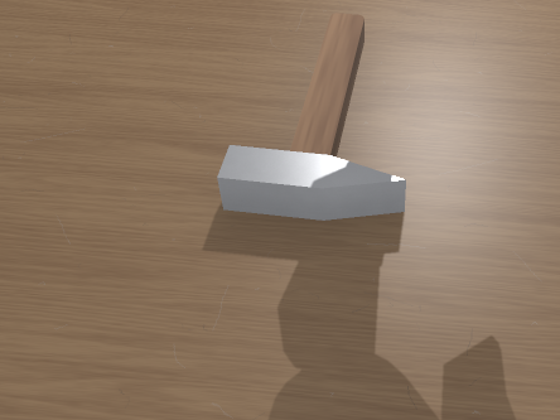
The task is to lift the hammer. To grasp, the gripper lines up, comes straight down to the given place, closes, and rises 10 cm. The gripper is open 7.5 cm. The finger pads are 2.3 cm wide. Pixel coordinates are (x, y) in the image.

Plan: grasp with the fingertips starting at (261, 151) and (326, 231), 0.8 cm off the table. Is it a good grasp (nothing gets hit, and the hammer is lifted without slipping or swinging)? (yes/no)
yes
